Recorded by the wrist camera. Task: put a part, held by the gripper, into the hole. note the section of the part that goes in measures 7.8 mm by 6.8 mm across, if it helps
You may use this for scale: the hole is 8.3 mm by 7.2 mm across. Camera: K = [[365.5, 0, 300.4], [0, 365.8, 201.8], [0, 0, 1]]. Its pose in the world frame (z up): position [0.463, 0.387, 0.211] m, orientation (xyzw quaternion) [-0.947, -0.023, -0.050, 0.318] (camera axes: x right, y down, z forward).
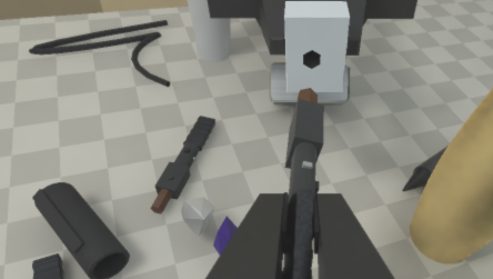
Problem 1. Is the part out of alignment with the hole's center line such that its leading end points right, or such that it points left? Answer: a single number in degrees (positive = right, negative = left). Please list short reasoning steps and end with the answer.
Leading end at (307,96)
50 mm back along its center line: (301,195)
If it were straight, that would be at (309,196)
The difference has a component of 8.1 px left
At about 3.68 px/mm, that's 8.1 / 3.68 = 2.2 mm
Its tail end leans asin(2.2 / 50) = 3° that way, so its leading end points right
=> 3
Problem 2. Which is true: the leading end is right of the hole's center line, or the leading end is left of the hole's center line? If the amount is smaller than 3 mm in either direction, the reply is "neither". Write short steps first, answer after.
Leading end at (307,96), hole at (311,59)
Gap along the axis ≈ 27.4 mm
Pushed straight in, it lands at (306,60)
Its miss has a component of 5.1 px left
Scale that way ≈ 2.42 px/mm
Offset = 5.1 / 2.42 = 2.1 mm
=> neither
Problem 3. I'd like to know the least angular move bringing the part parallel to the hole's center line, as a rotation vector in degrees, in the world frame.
[0, 0, 3]
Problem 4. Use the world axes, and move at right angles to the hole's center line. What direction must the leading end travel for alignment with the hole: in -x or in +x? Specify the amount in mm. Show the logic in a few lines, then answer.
Move right ≈ 2.1 mm, along [0.99, 0.01, 0.15]
Move away from the camera ≈ -0.3 mm, along [0.15, -0.09, -0.98]
x: 2.1 × 0.99 + -0.3 × 0.15 = 2.0 mm
=> 2.0 mm +x
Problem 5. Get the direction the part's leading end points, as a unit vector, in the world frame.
[0.04, 0.99, -0.09]
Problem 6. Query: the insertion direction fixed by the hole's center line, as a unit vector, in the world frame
[0.00, 1.00, -0.09]
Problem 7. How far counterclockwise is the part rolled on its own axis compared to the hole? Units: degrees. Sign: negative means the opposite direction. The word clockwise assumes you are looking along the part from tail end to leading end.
-15
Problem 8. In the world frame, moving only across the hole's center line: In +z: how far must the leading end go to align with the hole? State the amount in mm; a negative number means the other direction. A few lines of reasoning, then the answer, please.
Move right ≈ 2.1 mm, along [0.99, 0.01, 0.15]
Move away from the camera ≈ -0.3 mm, along [0.15, -0.09, -0.98]
z: 2.1 × 0.15 + -0.3 × -0.98 = 0.6 mm
=> 0.6
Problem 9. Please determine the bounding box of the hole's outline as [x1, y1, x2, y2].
[303, 50, 320, 68]
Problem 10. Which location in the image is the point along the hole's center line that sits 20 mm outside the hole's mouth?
(312,84)
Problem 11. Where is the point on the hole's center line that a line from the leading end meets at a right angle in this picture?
(313,95)
